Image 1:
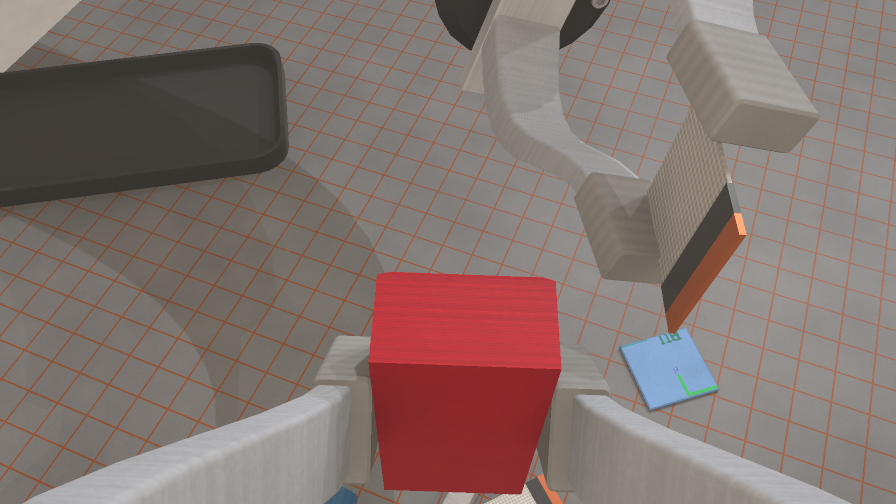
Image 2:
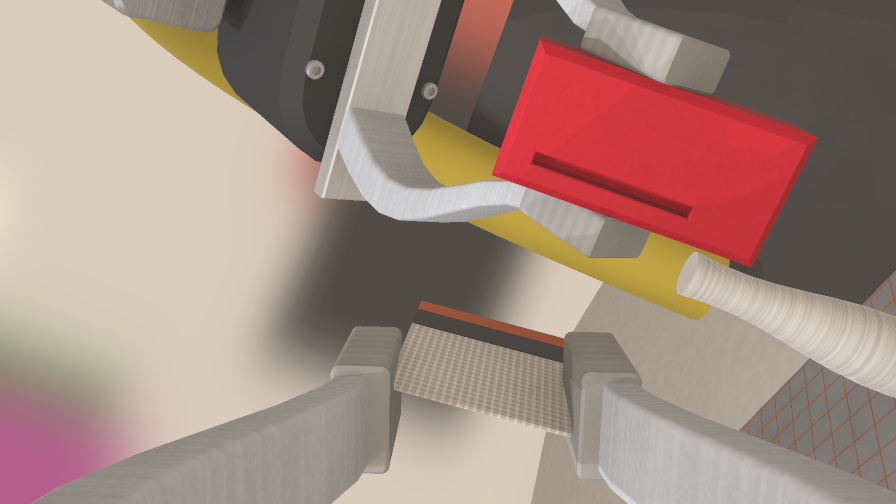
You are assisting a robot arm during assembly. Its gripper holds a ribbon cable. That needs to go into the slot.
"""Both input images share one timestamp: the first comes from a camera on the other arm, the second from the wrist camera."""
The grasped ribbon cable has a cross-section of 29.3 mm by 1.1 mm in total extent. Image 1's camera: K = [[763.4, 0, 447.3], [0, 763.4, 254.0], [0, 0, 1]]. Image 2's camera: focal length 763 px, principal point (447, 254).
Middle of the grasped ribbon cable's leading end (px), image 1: (703, 288)
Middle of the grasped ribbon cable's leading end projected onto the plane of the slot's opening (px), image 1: (708, 313)
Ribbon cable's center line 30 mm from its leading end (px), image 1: (676, 152)
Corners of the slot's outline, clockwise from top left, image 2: (536, 152), (693, 208), (688, 219), (531, 163)
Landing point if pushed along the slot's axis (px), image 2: (495, 312)
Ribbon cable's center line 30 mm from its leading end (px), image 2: (479, 402)
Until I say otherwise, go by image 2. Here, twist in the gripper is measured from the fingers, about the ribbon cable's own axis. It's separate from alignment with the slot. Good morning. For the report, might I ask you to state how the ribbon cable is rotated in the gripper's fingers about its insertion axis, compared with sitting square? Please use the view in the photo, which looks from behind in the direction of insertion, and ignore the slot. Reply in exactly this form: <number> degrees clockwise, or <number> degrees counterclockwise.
12.1 degrees clockwise
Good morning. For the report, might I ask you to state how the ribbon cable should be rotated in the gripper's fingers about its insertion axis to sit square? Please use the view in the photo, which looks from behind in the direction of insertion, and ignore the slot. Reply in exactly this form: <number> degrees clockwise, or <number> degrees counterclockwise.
12.1 degrees counterclockwise
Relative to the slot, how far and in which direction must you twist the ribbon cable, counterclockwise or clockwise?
Twist it 5.3° clockwise.
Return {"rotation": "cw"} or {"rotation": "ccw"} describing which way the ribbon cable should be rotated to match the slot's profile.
{"rotation": "cw"}
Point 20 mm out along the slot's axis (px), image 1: (499, 246)
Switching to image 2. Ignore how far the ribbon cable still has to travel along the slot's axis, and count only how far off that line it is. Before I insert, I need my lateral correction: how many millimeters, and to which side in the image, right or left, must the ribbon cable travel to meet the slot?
21.6 mm, right
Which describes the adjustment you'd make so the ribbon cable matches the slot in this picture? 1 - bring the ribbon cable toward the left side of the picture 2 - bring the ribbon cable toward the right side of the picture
2
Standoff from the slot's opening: 4.6 mm
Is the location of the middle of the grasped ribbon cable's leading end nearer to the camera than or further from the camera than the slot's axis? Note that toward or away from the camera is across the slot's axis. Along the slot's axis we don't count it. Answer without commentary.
Further
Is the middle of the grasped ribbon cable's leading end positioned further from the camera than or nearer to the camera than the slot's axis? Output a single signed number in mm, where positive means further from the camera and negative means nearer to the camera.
26.1
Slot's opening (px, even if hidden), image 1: (501, 341)
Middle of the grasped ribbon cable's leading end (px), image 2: (494, 322)
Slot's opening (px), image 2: (612, 185)
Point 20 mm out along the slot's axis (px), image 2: (620, 216)
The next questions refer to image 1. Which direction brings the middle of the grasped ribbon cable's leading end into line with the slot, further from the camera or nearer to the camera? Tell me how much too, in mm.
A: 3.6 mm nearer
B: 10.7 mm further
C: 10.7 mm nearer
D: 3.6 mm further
D
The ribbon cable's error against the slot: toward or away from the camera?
Toward
